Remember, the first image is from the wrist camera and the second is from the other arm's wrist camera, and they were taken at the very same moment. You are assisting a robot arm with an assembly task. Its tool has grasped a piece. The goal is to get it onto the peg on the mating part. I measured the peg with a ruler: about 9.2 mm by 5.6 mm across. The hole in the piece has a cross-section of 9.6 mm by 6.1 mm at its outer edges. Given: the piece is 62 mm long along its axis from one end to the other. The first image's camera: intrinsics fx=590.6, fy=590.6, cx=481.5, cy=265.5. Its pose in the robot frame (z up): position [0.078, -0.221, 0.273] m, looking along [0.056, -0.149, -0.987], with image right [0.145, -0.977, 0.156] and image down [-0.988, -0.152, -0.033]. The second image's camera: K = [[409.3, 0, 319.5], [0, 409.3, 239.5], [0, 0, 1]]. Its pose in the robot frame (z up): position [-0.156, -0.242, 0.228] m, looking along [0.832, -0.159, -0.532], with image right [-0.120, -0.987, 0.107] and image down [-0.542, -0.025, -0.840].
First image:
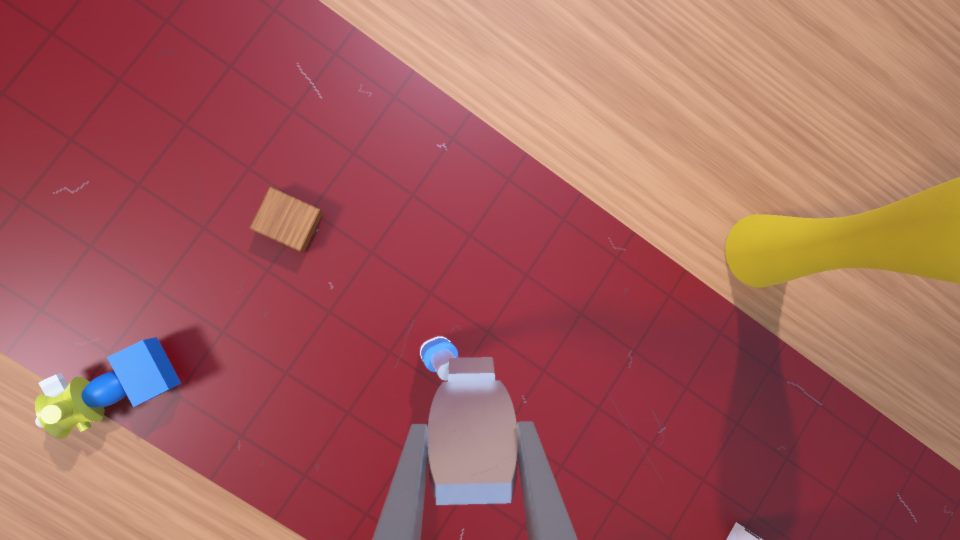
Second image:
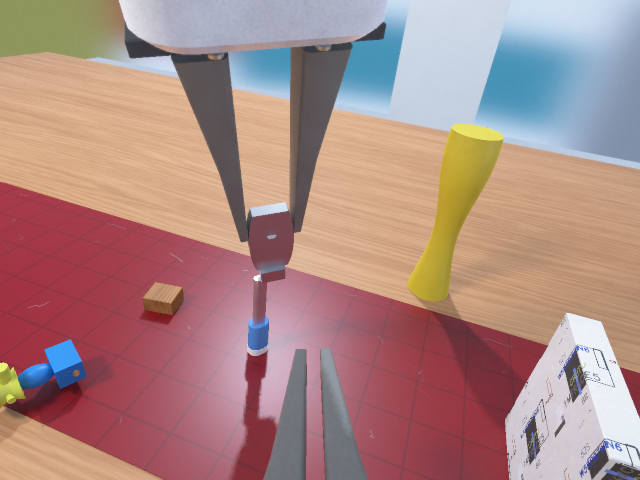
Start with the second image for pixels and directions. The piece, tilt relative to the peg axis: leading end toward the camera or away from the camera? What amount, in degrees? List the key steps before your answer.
If it were straight, the piece would be seen about 53° from end-on
It's seen about 32° from end-on
Its tail end leans 53 - 32 = 21° toward the camera, so its leading end points away from the camera
Final answer: 21 degrees away

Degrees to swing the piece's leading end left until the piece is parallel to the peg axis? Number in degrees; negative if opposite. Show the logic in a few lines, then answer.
Leading end at (271, 273)
50 mm back along its center line: (269, 224)
If it were straight, that would be at (275, 203)
The difference has a component of 5.1 px left
At about 1.82 px/mm, that's 5.1 / 1.82 = 2.8 mm
Its tail end leans asin(2.8 / 50) = 3° that way, so its leading end points right
Final answer: 3

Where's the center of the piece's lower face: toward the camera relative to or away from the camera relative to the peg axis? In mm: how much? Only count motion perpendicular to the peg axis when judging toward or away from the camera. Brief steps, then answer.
Leading end at (271, 273), peg at (260, 277)
Gap along the axis ≈ 3.0 mm
Pushed straight on, it lands at (271, 277)
Its miss has a component of 0.8 px away from the camera
Scale that way ≈ 0.97 px/mm
Offset = 0.8 / 0.97 = 0.8 mm
Final answer: 0.8 mm away

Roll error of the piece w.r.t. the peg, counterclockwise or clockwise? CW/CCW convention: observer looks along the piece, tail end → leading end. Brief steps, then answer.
Across its leading end, its midline runs from (259, 275) to (283, 271)
Matched to the peg, that would run from (261, 279) to (282, 267)
So it's rolled about 20° clockwise
Final answer: Clockwise
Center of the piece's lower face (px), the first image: (471, 372)
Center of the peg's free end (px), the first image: (450, 370)
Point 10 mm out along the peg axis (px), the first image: (453, 374)
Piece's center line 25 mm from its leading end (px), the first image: (472, 411)
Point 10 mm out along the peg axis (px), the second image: (261, 264)
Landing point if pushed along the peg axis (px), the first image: (470, 371)
